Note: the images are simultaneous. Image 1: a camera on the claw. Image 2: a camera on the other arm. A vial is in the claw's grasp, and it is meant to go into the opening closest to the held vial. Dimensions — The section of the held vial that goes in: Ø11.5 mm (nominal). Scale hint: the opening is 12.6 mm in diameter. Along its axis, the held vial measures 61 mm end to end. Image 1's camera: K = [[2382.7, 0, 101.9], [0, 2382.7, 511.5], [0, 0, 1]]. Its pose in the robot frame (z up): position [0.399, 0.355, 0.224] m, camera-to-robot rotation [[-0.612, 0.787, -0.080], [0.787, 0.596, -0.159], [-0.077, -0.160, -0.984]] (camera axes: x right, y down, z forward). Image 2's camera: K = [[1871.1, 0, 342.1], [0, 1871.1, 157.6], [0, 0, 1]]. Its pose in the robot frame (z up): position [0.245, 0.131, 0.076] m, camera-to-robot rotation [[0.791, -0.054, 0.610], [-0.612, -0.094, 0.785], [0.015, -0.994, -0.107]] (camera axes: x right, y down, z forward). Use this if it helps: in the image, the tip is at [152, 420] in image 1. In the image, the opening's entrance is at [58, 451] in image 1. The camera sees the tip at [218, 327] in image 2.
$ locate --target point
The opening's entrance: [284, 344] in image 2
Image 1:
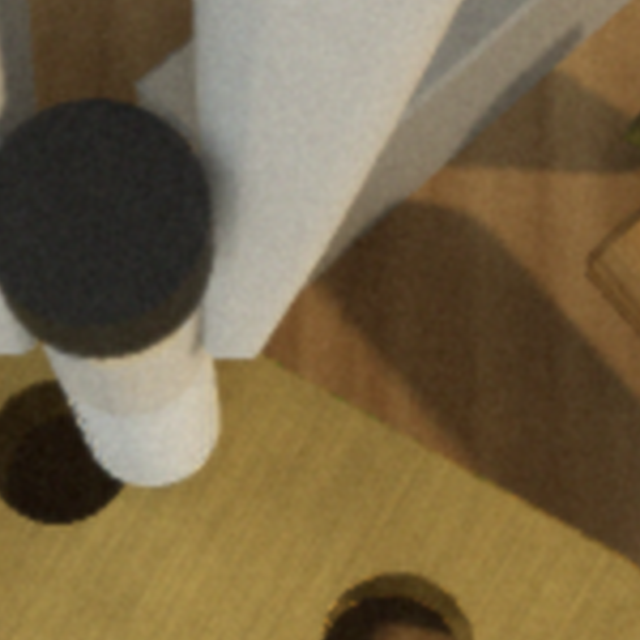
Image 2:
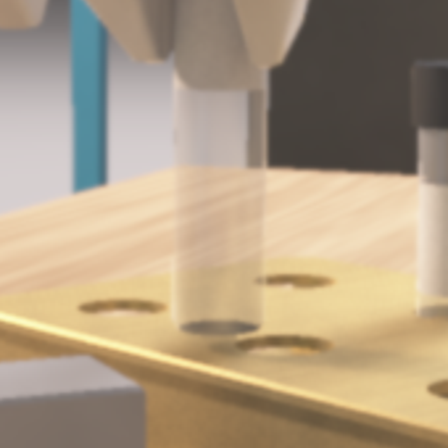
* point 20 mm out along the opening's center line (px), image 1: [33, 402]
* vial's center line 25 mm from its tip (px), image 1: [132, 353]
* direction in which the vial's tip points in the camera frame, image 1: [0.08, 0.16, 0.98]
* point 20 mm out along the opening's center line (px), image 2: [286, 186]
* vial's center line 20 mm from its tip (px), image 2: [220, 169]
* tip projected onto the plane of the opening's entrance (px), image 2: [218, 343]
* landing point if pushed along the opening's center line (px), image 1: [153, 425]

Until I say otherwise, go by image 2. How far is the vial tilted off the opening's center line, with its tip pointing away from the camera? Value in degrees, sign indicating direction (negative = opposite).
0.0

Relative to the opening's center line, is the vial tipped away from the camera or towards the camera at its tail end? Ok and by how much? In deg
0.0°

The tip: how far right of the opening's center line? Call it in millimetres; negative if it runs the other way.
-8.3
